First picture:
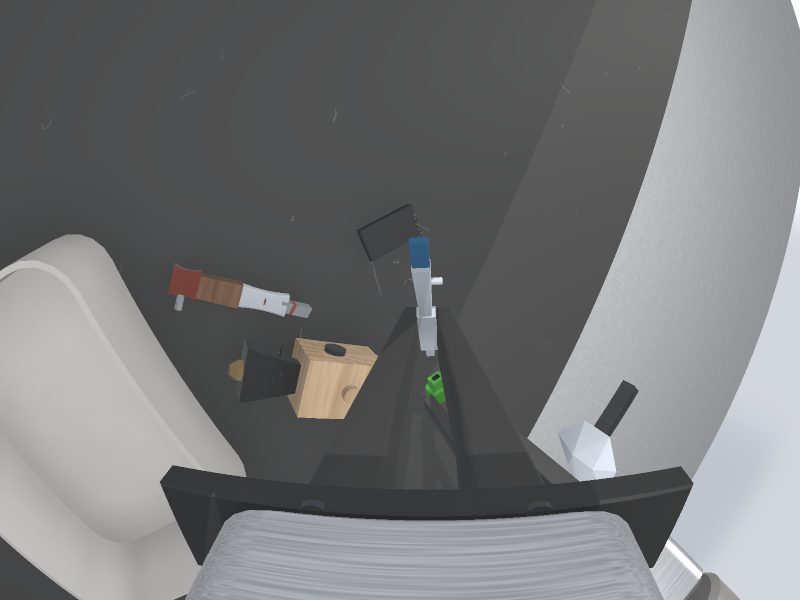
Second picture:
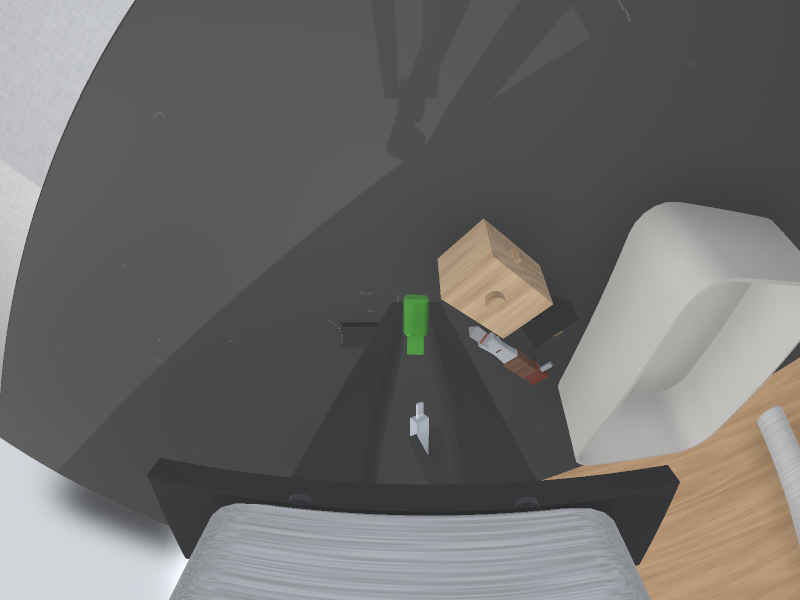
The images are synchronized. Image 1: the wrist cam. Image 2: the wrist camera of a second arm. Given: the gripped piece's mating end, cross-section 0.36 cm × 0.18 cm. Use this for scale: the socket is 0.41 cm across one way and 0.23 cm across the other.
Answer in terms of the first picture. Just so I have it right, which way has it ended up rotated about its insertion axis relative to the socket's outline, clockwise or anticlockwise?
Clockwise

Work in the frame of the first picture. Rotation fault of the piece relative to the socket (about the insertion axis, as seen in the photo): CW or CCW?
CW
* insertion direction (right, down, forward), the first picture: [0.09, 0.64, 0.76]
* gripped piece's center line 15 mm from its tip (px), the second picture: (419, 431)
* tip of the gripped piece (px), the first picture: (430, 354)
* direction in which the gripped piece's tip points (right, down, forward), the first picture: [0.09, 0.63, 0.77]
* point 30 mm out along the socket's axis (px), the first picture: (432, 343)

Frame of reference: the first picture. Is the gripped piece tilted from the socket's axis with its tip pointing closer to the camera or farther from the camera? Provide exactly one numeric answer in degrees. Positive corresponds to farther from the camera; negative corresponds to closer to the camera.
1
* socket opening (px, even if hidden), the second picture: (415, 352)
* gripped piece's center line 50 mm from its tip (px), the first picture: (422, 278)

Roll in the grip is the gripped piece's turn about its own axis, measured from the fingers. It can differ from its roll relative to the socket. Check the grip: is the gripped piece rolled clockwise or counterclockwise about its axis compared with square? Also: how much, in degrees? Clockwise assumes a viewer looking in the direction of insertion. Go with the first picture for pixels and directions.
Can't tell exactly from this view: probably between 9 degrees clockwise and 27 degrees counterclockwise. A closer look or another angle would help.
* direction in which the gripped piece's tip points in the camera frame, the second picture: [0.00, -0.96, -0.29]
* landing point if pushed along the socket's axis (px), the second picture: (420, 353)

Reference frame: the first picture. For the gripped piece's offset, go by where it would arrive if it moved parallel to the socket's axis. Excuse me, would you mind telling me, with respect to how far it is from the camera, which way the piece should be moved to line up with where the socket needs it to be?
Farther from the camera
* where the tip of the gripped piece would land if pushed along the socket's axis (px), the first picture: (433, 380)
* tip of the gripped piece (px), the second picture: (419, 403)
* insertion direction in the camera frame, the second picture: [0.01, -0.95, -0.30]
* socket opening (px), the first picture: (435, 377)
